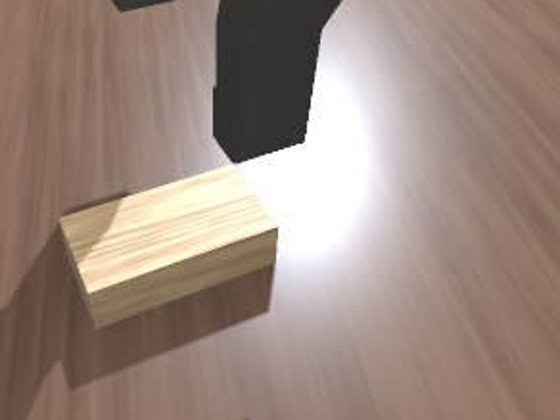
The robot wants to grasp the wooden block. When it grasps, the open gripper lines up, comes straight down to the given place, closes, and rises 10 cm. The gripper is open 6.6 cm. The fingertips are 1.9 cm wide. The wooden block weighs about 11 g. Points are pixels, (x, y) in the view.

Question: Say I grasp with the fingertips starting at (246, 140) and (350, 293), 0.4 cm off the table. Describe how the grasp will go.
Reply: The fingers miss it, and close on air.
